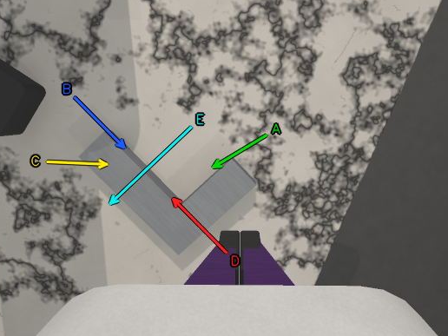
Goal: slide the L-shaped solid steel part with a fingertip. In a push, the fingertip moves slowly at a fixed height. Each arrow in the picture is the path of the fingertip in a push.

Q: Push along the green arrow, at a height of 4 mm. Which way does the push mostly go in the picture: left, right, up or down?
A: left

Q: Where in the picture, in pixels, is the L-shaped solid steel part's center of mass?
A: (170, 193)

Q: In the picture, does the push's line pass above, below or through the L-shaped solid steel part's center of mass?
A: Through it

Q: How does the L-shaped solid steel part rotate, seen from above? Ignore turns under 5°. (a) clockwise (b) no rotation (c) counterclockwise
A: b
